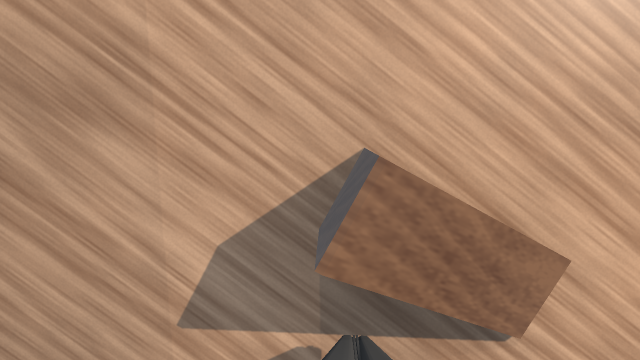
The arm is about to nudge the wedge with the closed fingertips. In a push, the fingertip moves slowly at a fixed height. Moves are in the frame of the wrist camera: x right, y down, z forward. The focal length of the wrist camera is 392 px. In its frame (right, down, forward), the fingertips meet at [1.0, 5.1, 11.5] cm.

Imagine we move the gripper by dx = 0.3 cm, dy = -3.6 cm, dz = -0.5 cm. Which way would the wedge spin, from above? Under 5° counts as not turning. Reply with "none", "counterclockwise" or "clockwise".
clockwise

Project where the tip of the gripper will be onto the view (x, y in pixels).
[366, 232]

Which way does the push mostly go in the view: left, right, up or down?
up
